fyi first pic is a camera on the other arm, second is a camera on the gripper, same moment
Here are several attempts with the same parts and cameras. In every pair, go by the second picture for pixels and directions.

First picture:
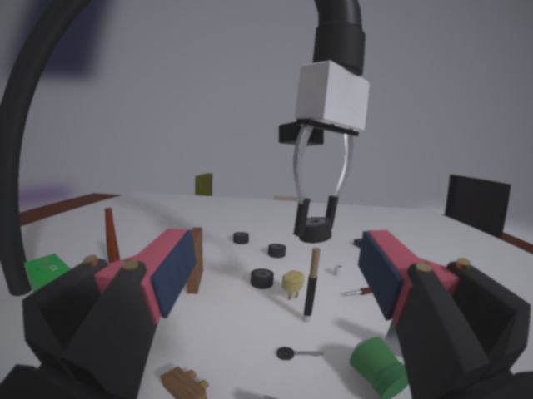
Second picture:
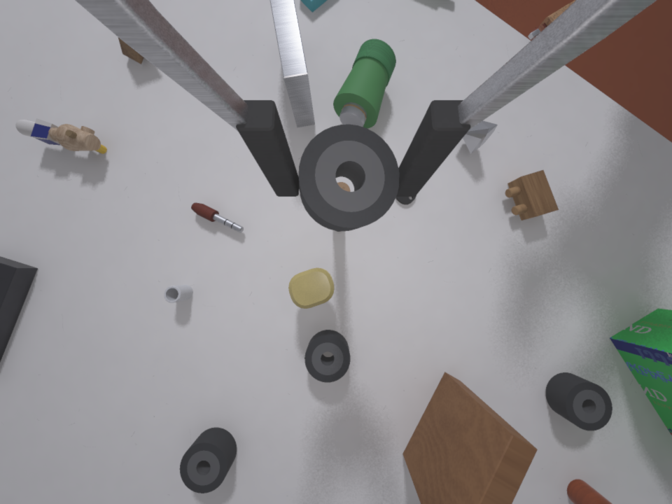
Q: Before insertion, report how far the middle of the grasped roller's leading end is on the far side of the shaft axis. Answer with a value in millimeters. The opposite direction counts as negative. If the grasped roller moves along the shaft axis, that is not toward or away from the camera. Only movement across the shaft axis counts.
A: -3.8

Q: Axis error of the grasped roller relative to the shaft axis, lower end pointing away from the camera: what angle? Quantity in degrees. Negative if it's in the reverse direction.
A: 5

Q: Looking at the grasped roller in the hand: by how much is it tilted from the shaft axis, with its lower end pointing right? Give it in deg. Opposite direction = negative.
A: -8

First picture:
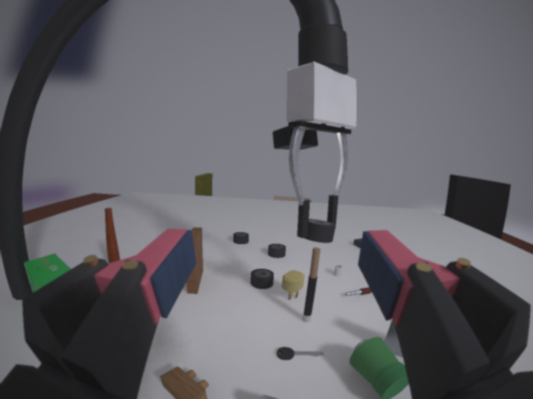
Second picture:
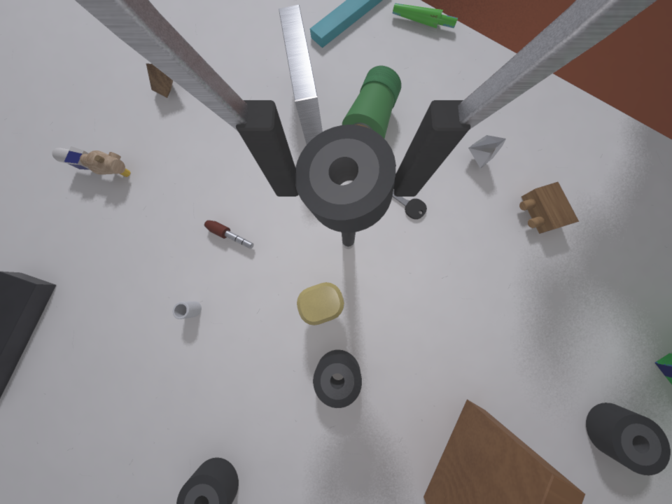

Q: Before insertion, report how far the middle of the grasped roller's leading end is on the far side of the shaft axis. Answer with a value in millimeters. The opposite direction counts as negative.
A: -1.9

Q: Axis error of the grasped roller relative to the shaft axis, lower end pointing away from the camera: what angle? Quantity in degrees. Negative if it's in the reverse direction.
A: 1

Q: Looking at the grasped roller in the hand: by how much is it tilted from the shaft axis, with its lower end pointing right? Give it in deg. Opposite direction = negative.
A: 8

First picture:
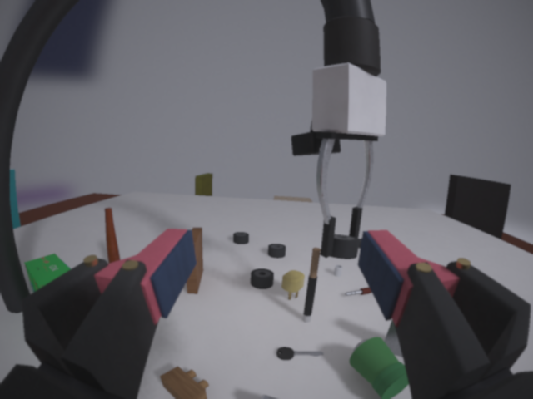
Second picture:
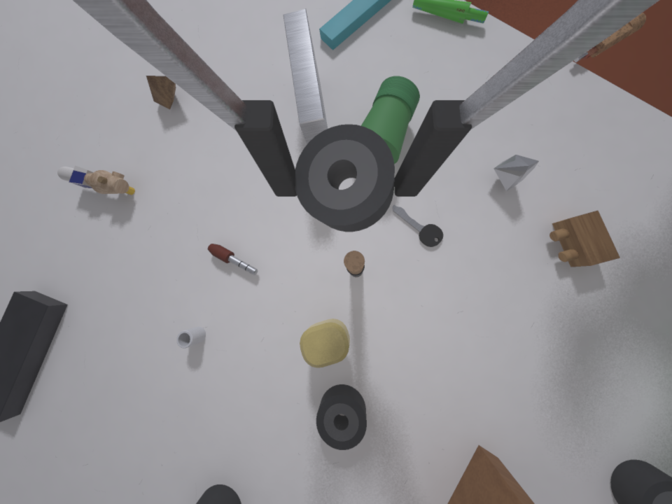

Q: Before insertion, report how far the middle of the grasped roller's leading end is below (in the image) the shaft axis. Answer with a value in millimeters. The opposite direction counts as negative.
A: -32.8

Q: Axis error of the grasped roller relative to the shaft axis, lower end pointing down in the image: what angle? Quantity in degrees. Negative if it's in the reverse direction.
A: -5

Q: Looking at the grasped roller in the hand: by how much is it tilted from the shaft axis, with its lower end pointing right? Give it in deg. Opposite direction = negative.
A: 8

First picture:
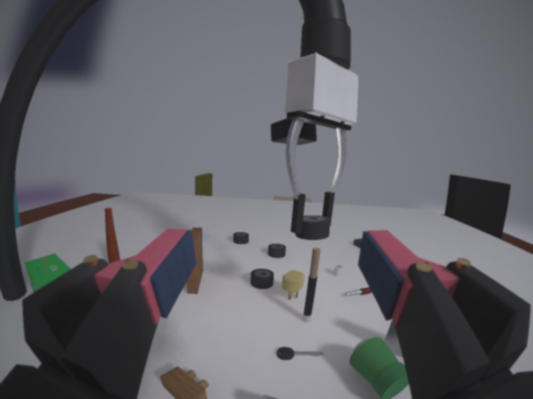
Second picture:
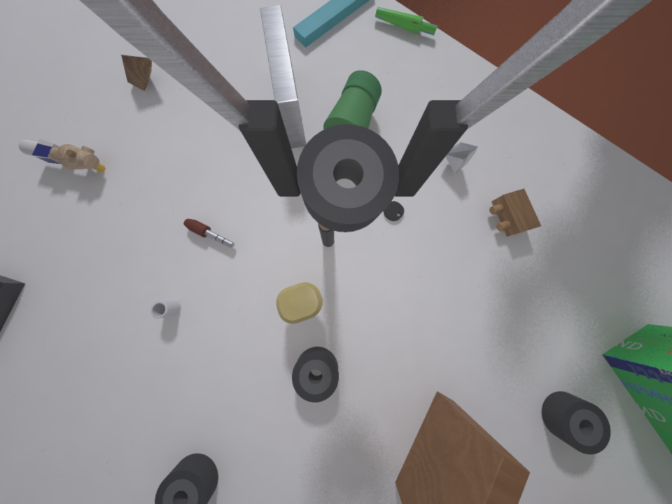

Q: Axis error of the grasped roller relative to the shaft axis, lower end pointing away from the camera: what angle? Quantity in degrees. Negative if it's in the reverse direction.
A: 5

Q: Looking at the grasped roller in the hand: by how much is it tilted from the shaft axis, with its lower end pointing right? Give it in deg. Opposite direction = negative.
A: -2

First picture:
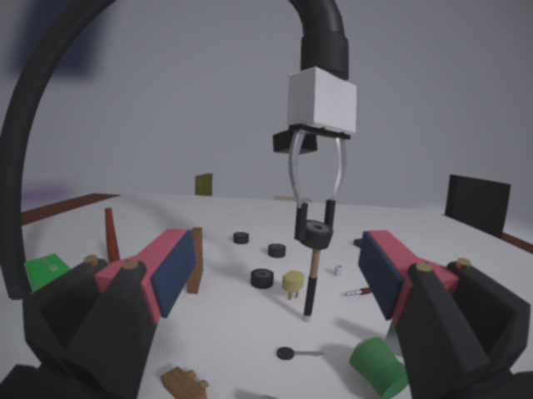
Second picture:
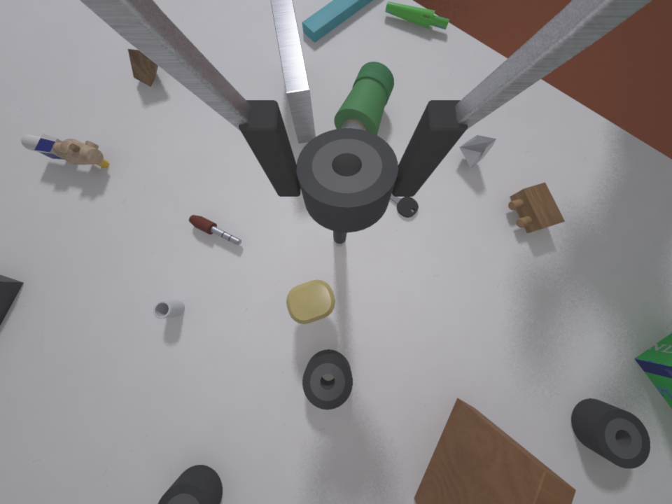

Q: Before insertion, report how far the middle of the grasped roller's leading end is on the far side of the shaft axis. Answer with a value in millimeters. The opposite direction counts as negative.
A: -5.5

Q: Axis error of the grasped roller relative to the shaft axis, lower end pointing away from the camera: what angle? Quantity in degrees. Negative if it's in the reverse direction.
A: -12

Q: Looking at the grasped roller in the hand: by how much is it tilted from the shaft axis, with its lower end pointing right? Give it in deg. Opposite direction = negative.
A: 3

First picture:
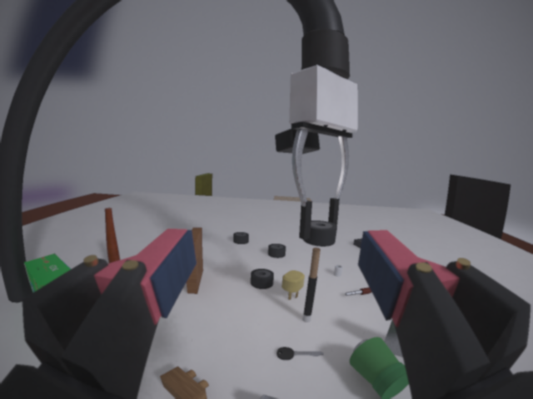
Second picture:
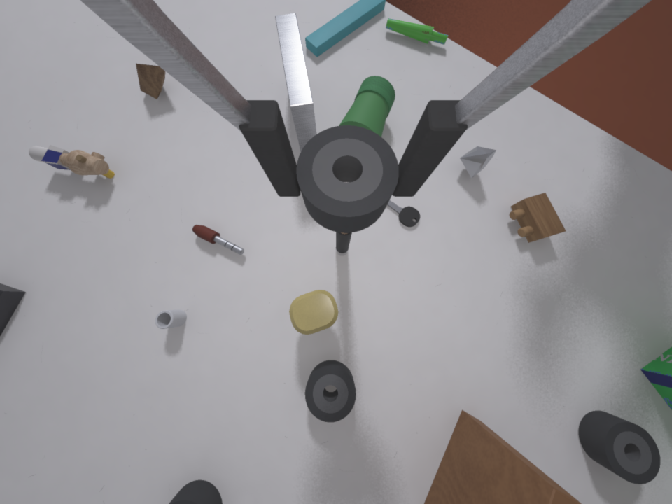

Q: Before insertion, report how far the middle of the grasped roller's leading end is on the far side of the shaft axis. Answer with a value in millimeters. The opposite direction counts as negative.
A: 0.7

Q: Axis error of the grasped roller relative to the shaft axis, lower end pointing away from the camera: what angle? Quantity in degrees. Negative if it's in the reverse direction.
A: -1

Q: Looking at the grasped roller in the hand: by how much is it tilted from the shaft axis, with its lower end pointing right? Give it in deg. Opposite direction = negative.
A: 0
